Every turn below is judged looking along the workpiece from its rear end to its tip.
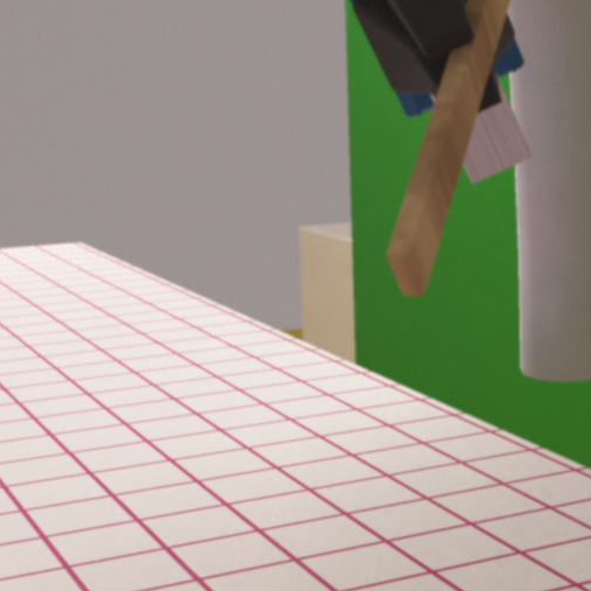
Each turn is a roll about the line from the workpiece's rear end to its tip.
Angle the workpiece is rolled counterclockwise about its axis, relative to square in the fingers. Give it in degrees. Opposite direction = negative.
8
